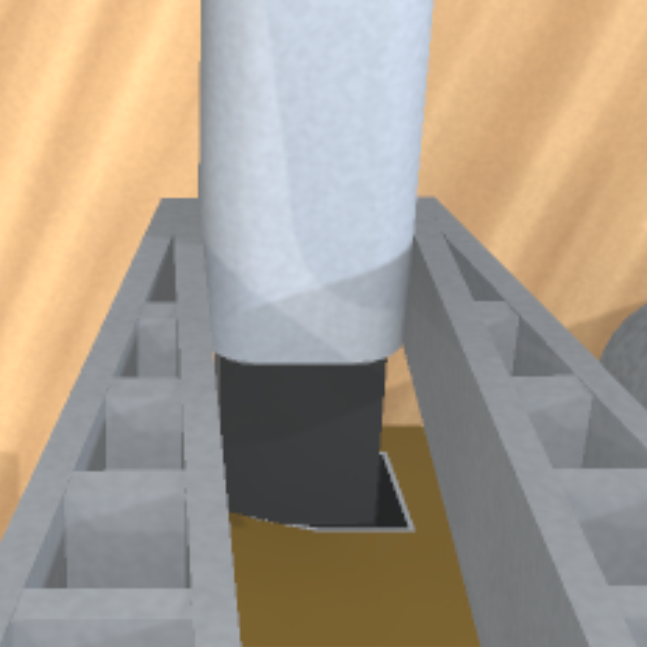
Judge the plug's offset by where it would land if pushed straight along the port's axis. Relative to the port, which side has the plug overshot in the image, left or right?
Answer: Left
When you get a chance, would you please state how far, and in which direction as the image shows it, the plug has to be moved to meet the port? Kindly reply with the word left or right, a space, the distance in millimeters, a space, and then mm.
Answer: right 3 mm
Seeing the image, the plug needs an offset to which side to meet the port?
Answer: The right
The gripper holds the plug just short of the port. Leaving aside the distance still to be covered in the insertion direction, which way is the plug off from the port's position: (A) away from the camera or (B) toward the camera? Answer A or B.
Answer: B
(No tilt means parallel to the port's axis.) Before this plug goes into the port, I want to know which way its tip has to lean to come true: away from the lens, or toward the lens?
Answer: Toward the lens
